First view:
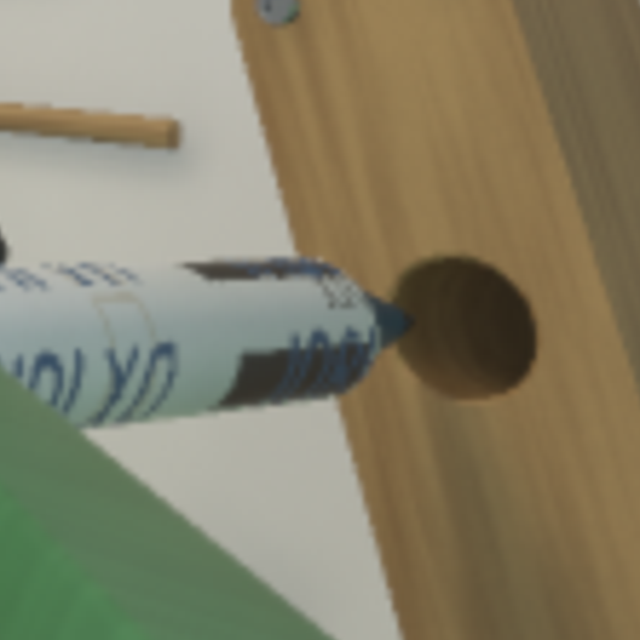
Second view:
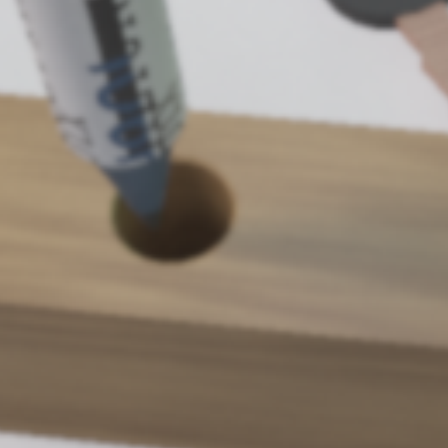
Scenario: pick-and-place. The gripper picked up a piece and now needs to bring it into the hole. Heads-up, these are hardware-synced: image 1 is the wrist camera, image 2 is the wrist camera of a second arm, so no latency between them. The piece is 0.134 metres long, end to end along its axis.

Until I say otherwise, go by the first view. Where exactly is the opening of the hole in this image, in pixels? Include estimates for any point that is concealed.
(459, 328)
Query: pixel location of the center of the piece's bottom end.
(409, 319)
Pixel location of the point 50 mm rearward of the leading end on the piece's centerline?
(141, 340)
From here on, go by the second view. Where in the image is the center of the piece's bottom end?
(153, 224)
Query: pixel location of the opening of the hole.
(173, 209)
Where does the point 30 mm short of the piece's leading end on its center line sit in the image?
(107, 56)
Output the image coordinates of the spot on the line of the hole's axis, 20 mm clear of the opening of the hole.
(151, 103)
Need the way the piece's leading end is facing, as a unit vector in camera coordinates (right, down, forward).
[0.04, 0.45, 0.89]
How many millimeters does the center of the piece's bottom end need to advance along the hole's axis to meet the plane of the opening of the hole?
2.3 mm
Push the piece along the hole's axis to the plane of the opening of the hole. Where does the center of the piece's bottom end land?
(155, 234)
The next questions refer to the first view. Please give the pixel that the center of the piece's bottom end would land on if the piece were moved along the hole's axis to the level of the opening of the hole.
(419, 318)
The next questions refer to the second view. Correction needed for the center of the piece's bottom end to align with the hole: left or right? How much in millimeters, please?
Right, 2.6 mm
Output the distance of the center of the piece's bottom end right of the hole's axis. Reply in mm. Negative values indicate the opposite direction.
-2.6
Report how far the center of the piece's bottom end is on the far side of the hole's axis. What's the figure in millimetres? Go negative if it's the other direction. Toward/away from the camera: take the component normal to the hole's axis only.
-2.7
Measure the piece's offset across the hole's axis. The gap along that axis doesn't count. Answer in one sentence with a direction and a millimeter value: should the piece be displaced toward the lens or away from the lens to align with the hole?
It should be displaced 2.7 mm away from the lens.
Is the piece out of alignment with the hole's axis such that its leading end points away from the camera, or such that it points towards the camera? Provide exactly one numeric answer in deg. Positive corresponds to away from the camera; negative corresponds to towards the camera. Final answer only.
0
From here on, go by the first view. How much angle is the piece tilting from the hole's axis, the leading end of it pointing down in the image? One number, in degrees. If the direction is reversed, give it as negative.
1
